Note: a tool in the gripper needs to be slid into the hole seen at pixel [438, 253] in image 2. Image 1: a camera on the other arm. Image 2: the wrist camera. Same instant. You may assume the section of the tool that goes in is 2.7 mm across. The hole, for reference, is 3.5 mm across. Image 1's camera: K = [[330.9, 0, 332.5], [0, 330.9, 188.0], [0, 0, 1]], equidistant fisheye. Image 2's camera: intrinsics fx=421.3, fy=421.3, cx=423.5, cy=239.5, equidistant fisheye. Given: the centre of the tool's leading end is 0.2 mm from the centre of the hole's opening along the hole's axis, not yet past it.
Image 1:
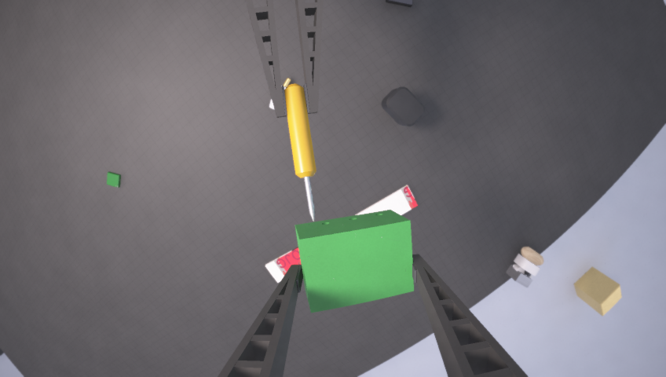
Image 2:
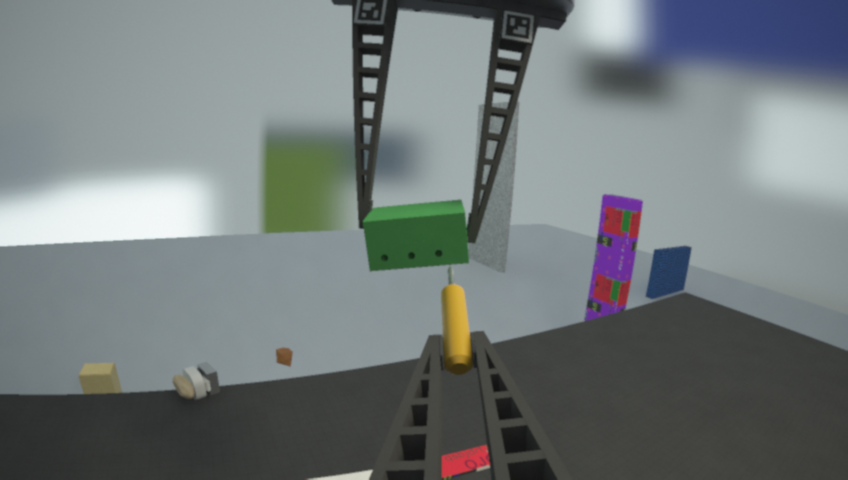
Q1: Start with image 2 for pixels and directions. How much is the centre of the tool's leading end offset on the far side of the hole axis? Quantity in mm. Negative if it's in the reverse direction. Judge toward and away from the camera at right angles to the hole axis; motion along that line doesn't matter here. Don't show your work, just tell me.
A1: +6
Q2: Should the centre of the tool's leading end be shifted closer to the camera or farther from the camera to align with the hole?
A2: closer
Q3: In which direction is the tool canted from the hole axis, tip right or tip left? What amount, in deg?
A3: left, 1 deg
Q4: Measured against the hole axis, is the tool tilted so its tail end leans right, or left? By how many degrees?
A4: right, 1 deg
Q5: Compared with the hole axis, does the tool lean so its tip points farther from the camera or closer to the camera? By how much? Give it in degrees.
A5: closer, 12 deg
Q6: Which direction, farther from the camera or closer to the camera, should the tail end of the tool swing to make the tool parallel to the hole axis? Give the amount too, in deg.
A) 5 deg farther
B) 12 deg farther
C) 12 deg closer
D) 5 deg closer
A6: C
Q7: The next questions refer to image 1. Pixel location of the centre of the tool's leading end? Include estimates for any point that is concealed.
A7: (313, 221)
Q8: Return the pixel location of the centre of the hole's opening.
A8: (325, 223)
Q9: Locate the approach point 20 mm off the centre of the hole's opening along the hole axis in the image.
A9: (320, 179)
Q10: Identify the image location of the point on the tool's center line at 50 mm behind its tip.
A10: (297, 118)
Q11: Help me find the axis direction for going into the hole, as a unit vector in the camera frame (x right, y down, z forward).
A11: [0.12, 0.98, 0.16]
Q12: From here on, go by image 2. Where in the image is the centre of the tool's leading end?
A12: (450, 265)
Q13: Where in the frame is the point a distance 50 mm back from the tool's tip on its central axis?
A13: (456, 336)
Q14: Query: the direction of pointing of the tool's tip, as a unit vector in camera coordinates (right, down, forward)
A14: [0.01, -0.47, 0.88]
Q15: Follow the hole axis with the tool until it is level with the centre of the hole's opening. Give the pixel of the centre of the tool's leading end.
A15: (450, 265)
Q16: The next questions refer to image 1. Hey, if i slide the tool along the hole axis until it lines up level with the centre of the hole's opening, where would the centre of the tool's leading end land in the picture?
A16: (313, 221)
